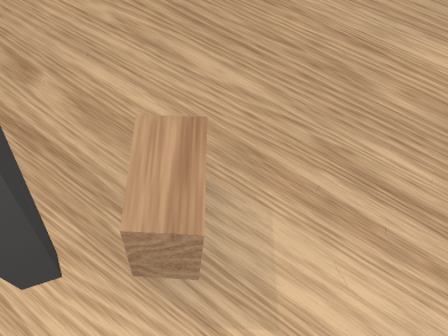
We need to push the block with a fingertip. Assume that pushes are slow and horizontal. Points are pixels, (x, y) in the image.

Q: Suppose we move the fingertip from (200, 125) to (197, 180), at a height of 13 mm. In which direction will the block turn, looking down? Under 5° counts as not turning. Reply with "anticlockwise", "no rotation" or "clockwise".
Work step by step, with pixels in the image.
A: In the image, it goes mostly down.
The center of mass is at (168, 199). Projected to the push's height, it's at (169, 211).
The push's line passes right of the center of mass.
Pushing down, right of the center of mass, turns it clockwise.
Answer: clockwise
